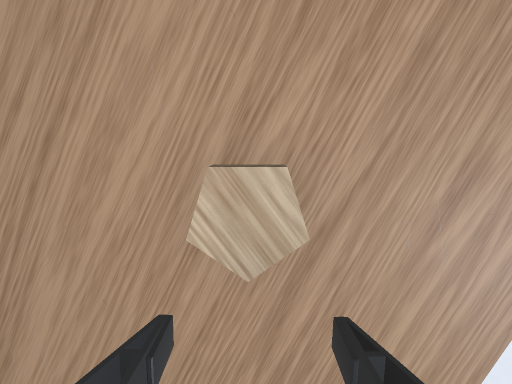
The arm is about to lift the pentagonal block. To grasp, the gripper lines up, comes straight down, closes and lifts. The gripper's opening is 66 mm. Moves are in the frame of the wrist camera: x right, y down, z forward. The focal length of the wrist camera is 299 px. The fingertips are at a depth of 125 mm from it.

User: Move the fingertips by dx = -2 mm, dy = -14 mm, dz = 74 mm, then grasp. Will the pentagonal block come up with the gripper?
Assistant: No.
